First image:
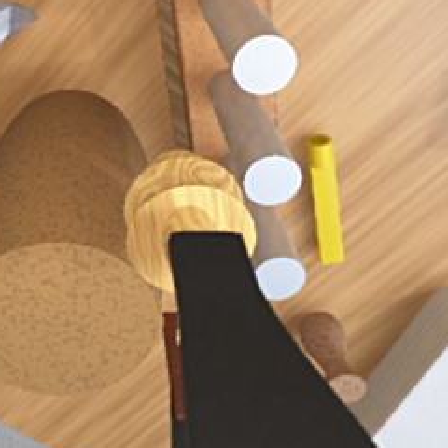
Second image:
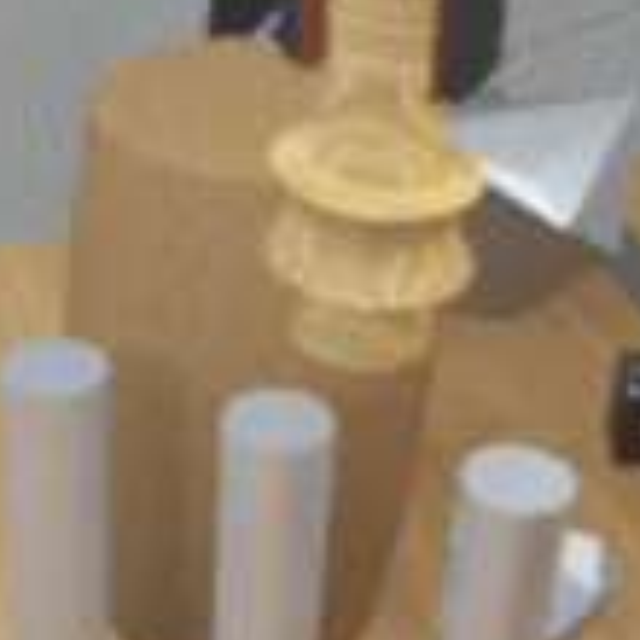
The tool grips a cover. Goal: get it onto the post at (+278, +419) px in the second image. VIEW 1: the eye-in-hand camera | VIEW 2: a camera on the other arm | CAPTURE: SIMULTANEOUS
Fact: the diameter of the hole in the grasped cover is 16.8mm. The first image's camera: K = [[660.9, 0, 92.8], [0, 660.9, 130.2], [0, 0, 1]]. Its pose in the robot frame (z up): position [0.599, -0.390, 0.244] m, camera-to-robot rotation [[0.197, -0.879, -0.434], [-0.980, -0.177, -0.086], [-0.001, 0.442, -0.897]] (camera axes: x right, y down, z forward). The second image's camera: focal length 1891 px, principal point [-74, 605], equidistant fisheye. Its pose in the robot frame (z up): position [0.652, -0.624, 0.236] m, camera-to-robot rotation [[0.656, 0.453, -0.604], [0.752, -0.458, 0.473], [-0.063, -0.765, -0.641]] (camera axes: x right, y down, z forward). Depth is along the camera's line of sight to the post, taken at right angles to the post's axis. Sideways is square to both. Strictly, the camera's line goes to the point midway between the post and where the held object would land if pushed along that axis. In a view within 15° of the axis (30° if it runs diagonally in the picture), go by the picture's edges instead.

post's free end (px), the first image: [272, 181]
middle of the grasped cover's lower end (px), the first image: [177, 183]
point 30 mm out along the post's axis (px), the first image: [303, 247]
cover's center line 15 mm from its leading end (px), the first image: [184, 212]
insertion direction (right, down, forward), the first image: [0.00, -0.44, 0.90]
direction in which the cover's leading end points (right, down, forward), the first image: [0.00, -0.42, 0.91]
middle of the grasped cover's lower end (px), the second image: [359, 333]
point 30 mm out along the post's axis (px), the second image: [288, 227]
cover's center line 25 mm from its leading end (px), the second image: [375, 182]
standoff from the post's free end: 0.4 mm
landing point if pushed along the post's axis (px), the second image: [359, 335]
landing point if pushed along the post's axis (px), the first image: [177, 183]
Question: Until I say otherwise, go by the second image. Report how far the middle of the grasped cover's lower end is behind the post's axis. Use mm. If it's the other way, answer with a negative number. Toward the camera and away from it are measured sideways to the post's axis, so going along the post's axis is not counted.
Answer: 23.6
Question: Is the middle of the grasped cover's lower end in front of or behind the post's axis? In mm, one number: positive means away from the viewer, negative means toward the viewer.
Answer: 23.6
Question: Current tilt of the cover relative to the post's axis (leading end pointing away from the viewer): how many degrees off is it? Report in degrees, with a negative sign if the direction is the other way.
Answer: 1
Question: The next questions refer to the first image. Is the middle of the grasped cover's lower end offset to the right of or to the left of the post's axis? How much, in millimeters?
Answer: left, 24.4 mm
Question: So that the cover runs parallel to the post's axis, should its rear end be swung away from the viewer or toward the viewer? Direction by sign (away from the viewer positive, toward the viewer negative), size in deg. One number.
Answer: 2
